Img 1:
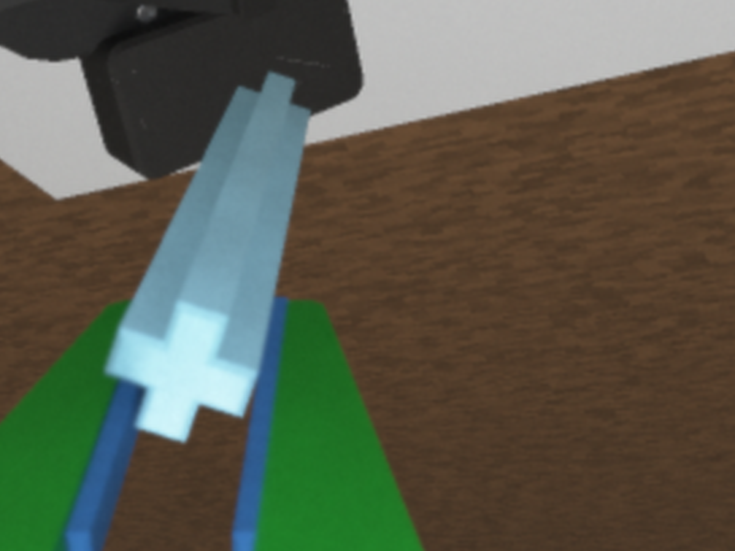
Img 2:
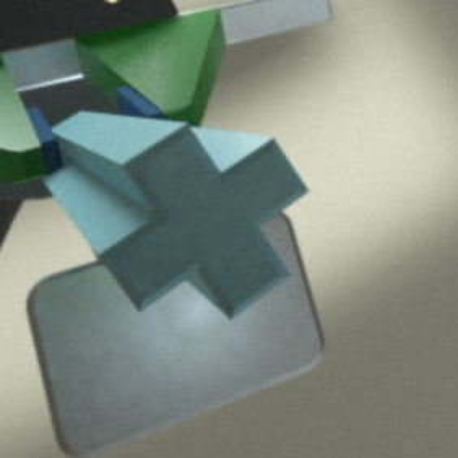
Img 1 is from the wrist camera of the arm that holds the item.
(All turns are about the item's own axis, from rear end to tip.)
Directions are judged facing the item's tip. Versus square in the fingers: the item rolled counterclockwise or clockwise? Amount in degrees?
counterclockwise, 20 deg
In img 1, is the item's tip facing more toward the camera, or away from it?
away
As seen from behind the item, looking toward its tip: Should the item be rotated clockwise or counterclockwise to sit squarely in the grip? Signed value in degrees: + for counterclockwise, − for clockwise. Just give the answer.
20
